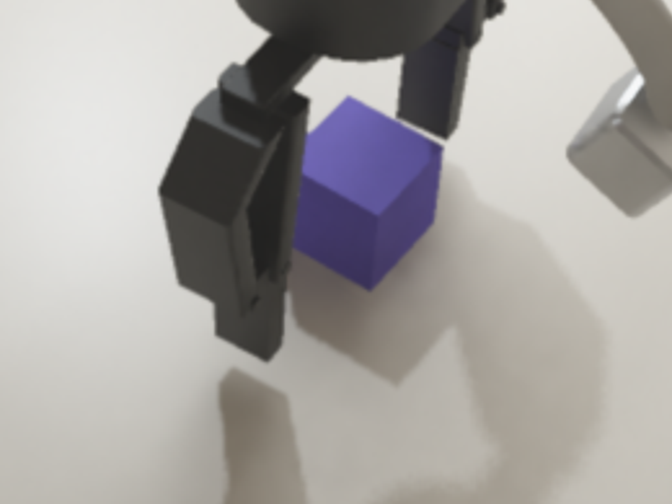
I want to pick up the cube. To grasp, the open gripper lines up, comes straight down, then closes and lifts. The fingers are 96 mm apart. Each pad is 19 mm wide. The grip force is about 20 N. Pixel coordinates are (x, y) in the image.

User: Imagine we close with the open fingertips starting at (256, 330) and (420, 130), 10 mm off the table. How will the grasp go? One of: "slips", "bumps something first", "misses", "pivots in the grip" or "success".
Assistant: success
